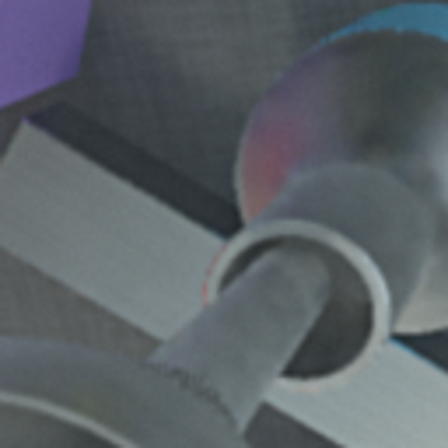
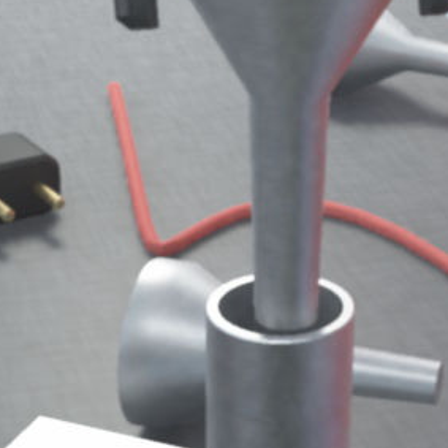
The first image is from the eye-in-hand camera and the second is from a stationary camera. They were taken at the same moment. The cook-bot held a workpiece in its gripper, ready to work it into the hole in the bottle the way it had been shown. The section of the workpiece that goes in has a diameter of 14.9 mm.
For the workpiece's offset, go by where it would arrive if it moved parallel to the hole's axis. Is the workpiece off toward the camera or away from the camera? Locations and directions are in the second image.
toward the camera
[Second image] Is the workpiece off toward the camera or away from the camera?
toward the camera
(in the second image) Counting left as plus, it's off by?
-1.1 mm
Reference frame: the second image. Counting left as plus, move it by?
1.1 mm
